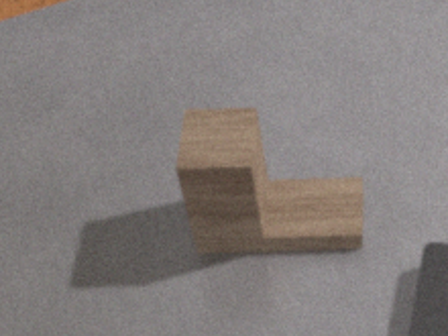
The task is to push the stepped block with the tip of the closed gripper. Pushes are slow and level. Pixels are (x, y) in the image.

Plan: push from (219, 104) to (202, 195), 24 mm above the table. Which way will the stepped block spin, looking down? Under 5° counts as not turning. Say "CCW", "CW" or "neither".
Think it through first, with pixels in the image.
In the image, it goes mostly down.
The center of mass is at (244, 188).
The push's line passes left of the center of mass.
Pushing down, left of the center of mass, turns it counterclockwise.
Answer: CCW
